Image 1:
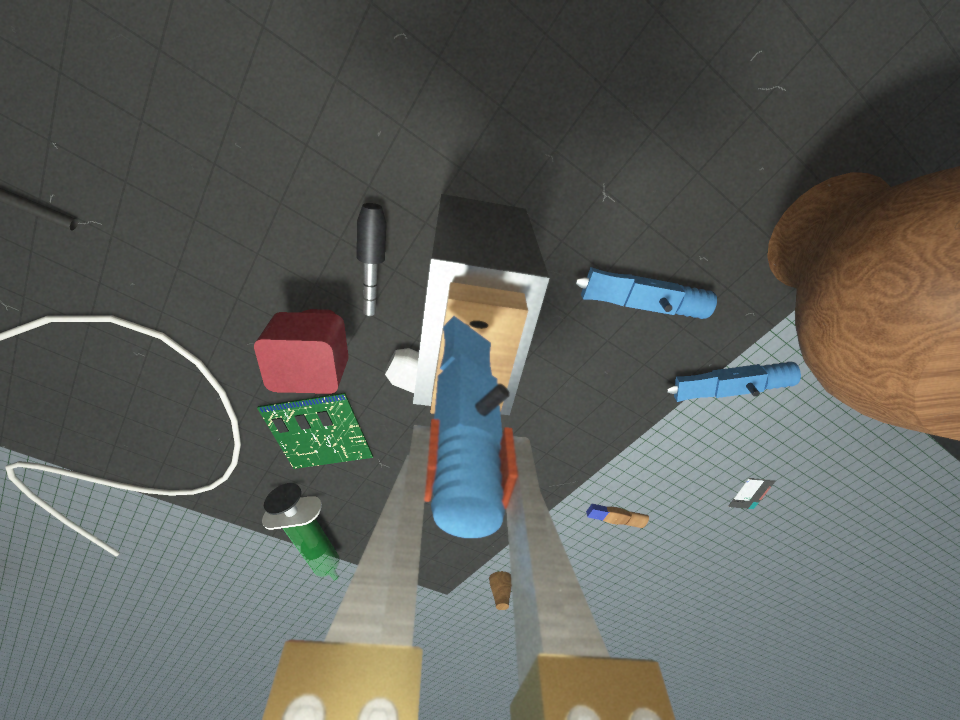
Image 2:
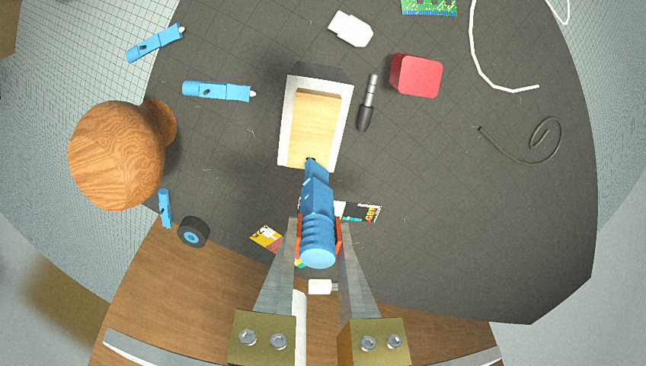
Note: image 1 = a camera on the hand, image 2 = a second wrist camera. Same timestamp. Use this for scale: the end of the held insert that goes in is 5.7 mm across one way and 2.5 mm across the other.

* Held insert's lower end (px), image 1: (467, 326)
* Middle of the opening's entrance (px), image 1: (478, 324)
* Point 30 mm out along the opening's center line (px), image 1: (481, 382)
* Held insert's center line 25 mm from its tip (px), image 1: (467, 374)
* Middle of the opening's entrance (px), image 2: (310, 159)
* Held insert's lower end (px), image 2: (316, 162)
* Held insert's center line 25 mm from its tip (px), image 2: (317, 187)
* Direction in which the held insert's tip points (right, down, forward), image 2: [-0.02, -0.58, 0.82]
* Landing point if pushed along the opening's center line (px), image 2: (316, 160)
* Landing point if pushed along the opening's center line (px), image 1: (467, 322)
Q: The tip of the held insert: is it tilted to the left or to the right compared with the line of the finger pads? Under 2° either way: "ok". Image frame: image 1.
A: ok
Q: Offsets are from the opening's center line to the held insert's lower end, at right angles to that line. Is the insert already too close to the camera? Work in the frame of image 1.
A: Yes
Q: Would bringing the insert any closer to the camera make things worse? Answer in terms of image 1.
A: Yes
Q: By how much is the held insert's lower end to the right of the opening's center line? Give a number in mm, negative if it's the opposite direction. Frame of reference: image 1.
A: -3.6
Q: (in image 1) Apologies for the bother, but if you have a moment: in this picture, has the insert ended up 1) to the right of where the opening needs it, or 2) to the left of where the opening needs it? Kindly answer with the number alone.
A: 2
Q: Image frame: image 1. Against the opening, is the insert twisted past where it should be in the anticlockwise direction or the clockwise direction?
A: clockwise
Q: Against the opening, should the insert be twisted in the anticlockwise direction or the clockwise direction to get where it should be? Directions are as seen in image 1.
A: anticlockwise
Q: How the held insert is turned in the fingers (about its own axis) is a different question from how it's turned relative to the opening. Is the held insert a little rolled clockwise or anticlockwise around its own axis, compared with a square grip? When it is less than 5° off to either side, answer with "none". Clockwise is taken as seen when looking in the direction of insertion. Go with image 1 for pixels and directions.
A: Clockwise
